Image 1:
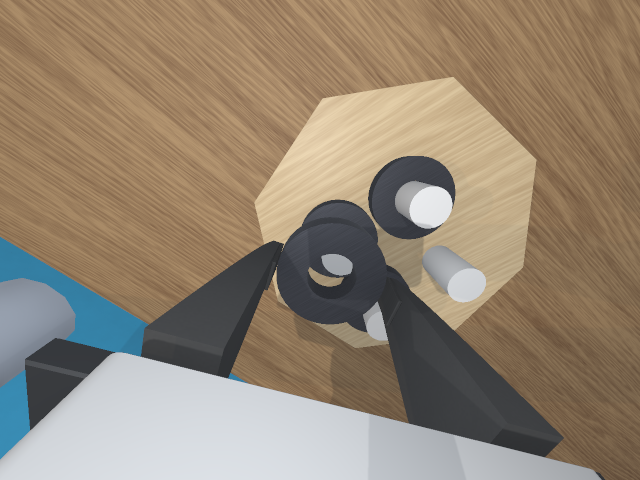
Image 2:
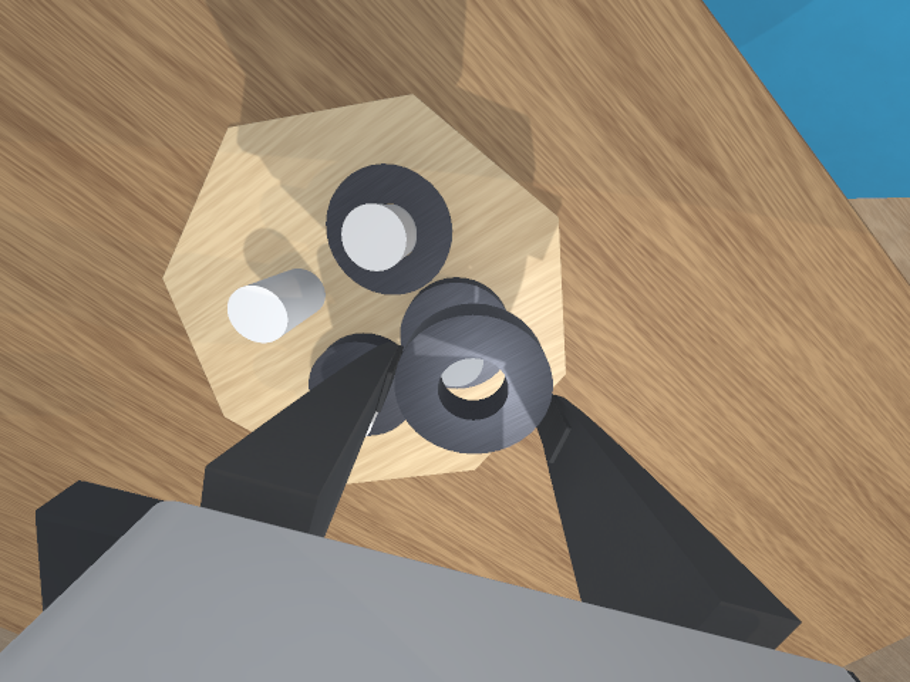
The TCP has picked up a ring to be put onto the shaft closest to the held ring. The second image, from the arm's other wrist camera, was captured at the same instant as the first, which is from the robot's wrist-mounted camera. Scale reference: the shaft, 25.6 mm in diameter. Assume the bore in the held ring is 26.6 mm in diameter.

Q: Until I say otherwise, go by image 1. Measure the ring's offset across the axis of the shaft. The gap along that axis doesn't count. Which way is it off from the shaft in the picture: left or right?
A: Left
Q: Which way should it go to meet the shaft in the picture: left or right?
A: Right
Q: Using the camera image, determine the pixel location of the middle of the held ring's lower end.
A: [330, 266]
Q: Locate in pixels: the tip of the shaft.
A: [341, 257]
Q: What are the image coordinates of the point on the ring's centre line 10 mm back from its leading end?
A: [331, 273]
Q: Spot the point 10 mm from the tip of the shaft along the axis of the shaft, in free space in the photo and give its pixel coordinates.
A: [343, 263]
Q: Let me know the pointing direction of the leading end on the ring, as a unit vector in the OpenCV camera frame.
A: [-0.04, -0.30, 0.95]
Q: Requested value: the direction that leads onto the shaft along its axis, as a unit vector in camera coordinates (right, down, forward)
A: [-0.01, -0.32, 0.95]
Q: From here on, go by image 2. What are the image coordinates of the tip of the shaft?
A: [454, 361]
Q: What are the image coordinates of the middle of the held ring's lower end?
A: [472, 372]
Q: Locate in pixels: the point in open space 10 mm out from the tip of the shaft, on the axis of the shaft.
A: [454, 370]
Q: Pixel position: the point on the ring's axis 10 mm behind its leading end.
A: [472, 384]
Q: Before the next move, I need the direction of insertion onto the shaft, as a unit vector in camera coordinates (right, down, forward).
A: [0.01, -0.36, 0.93]
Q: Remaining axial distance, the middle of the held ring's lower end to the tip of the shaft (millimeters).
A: 12.3 mm
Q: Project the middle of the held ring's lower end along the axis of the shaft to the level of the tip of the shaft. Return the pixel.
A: [472, 360]
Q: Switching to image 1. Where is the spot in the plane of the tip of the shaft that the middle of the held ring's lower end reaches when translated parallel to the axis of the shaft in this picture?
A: [329, 258]
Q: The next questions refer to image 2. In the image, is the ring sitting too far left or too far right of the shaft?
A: Right
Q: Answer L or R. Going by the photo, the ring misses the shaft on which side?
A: R
